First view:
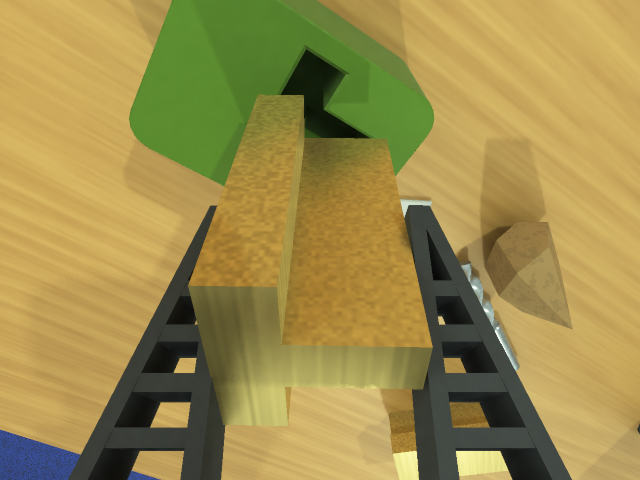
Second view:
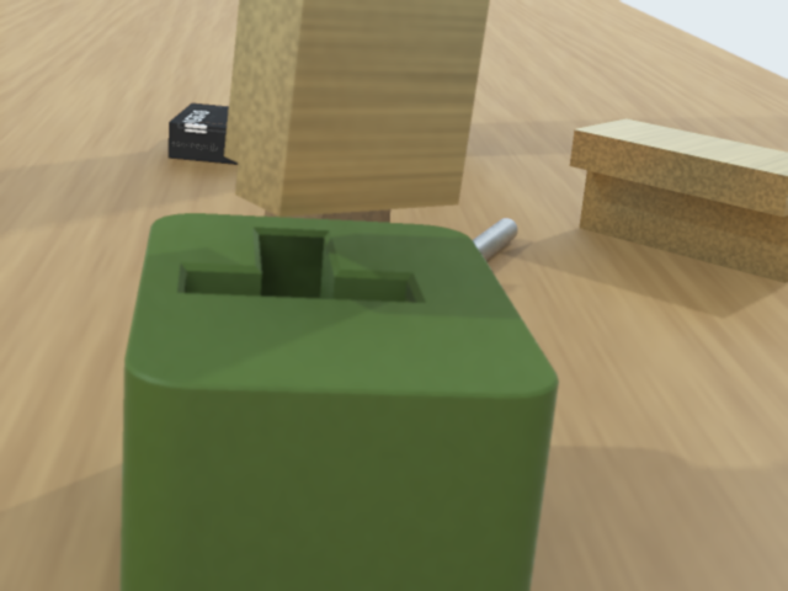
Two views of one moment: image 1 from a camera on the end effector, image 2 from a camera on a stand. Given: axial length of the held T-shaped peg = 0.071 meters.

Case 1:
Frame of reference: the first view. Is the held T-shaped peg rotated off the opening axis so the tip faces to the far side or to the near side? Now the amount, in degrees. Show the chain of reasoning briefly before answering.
Tip at [323, 155]
50 mm back along its center line: [320, 277]
If it were straight, that would be at [325, 267]
The difference has a component of 9.2 px to the far side
At about 4.11 px/mm, that's 9.2 / 4.11 = 2.2 mm
Its back end leans asin(2.2 / 50) = 3° that way, so its tip points to the near side
Answer: near side, 3°

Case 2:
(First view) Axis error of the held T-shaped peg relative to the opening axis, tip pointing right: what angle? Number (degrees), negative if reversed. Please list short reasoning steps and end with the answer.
Tip at [323, 155]
50 mm back along its center line: [320, 277]
If it were straight, that would be at [325, 267]
The difference has a component of 5.8 px left
At about 5.29 px/mm, that's 5.8 / 5.29 = 1.1 mm
Its back end leans asin(1.1 / 50) = 1° that way, so its tip points right
Answer: +1

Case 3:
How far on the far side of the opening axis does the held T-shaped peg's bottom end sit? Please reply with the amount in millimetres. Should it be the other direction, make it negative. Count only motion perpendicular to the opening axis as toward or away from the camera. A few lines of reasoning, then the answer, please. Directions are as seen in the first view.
The first view: tip at [323, 155], opening at [326, 134]
The second view: tip at [308, 181], opening at [297, 260]
Let g be the gap along the axis, d the offset away from the first view's camera, and s the offset to the right in the first view
s ≈ -0.9 mm
In the first view it looks 5.6 mm out along the axis: 0.37 g + 0.93 d + 0.01 s = 5.6
In the second view it looks 12.6 mm out along the axis: 0.95 g + 0.18 d + 0.24 s = 12.6
Solving: g = 13.4 mm, d = 0.7 mm
Answer: +0.7

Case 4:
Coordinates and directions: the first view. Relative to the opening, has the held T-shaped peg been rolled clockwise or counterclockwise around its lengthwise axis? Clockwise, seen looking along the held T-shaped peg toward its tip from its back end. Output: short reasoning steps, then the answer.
Across its tip, its midline runs from [262, 154] to [385, 156]
Matched to the opening, that would run from [269, 124] to [373, 183]
So it's rolled about 32° counterclockwise
Answer: counterclockwise
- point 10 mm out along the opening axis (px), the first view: [327, 148]
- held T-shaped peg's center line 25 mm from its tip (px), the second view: [327, 22]
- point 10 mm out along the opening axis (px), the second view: [300, 200]
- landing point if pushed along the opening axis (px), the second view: [303, 261]
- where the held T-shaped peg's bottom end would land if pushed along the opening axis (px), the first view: [323, 136]
